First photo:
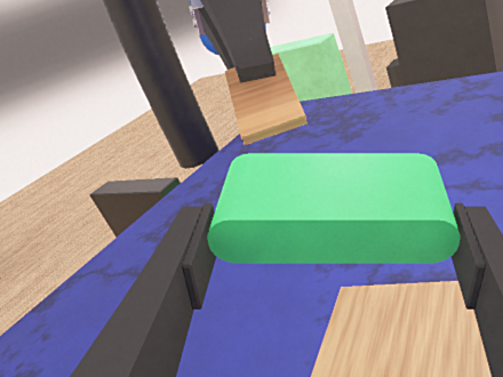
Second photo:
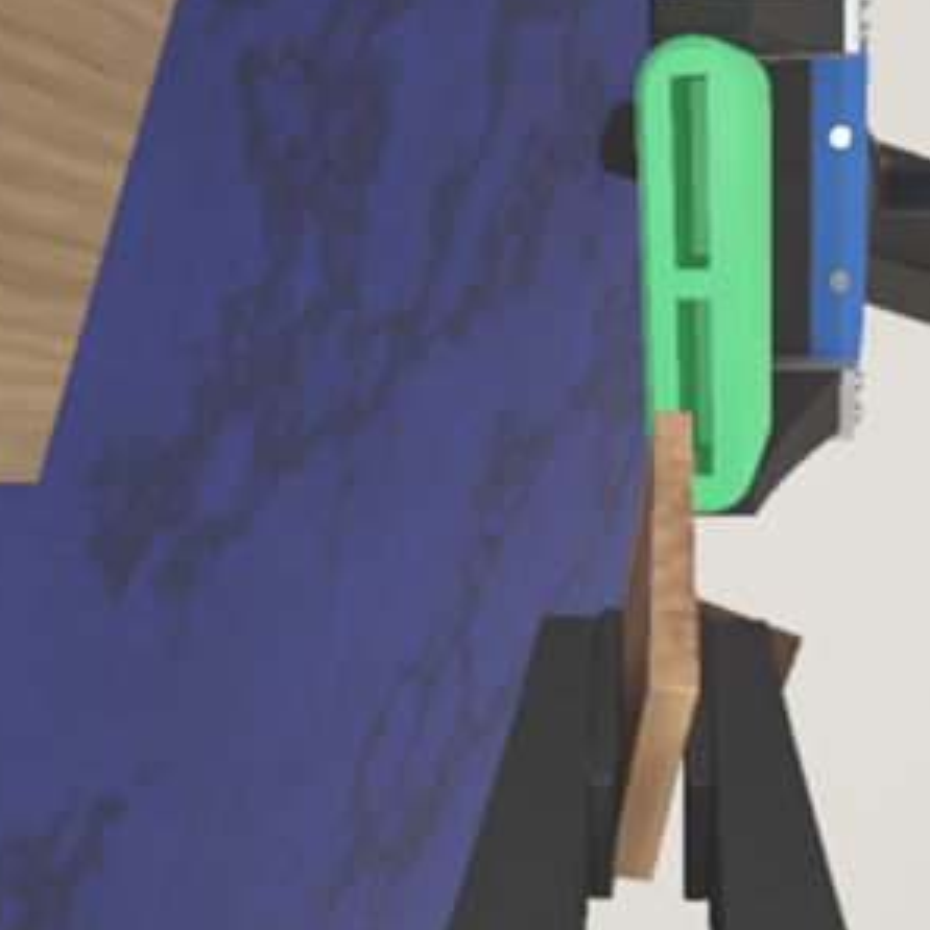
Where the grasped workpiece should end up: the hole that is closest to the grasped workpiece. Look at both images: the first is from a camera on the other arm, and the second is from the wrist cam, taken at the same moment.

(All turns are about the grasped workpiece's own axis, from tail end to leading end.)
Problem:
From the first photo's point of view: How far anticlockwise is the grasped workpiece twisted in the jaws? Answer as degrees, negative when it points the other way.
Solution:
+8
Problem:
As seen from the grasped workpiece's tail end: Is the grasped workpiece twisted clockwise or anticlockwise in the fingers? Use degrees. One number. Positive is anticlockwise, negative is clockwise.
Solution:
-8
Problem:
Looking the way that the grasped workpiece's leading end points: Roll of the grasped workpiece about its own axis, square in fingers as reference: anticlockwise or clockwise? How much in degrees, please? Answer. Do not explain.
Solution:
Clockwise, 8°
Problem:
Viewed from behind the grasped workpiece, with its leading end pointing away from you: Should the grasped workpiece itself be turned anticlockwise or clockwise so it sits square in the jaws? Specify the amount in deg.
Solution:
Anticlockwise, 8°
